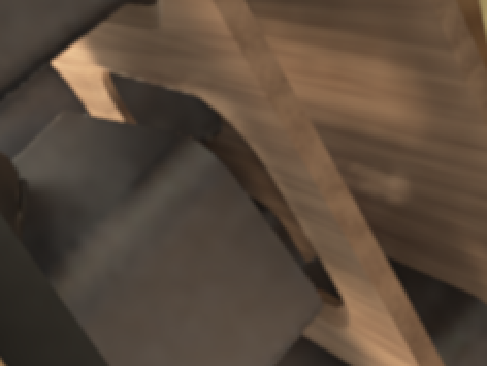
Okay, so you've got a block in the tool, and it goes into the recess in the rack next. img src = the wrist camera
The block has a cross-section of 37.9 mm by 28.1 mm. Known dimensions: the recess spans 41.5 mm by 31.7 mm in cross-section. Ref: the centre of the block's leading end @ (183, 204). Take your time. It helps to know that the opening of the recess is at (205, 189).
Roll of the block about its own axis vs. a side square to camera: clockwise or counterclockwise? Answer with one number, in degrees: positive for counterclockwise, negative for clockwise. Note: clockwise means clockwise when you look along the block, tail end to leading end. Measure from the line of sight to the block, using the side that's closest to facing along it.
-29
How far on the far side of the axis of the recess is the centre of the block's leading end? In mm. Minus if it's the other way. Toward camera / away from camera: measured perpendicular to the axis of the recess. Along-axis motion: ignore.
-5
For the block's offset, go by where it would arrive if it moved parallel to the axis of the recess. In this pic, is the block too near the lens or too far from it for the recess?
Too near
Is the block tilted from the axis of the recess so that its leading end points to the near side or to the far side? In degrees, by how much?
Far side, 3°
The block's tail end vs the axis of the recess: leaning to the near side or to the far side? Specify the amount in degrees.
Near side, 3°
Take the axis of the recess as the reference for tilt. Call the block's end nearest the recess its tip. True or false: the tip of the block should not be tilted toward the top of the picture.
True
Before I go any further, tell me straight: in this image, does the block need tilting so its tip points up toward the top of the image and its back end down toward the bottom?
No
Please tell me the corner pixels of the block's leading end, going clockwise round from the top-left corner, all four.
(50, 106), (206, 137), (340, 322), (167, 250)
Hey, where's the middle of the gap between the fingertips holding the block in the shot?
(77, 281)
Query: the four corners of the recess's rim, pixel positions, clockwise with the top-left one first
(81, 70), (228, 115), (355, 331), (191, 237)
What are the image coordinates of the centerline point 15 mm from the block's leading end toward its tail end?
(98, 293)
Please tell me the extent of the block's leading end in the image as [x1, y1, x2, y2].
[50, 106, 340, 322]
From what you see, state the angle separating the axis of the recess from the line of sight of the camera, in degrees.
75°
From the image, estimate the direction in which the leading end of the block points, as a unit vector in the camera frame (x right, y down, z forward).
[0.68, -0.70, 0.21]
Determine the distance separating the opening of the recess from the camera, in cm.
12.5 cm
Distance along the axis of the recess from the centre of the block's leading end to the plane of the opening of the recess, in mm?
5 mm
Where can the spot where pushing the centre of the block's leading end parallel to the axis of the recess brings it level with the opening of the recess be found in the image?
(213, 180)
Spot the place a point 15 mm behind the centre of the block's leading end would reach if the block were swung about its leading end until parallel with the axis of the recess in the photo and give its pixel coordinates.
(88, 283)
